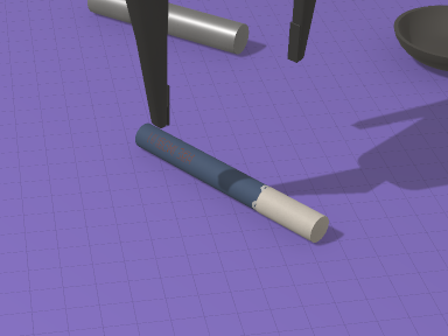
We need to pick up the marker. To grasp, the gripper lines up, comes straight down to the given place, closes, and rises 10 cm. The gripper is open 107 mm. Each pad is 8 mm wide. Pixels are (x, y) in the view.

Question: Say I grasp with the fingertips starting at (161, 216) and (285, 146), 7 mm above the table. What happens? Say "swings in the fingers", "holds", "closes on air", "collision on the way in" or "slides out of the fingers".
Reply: holds
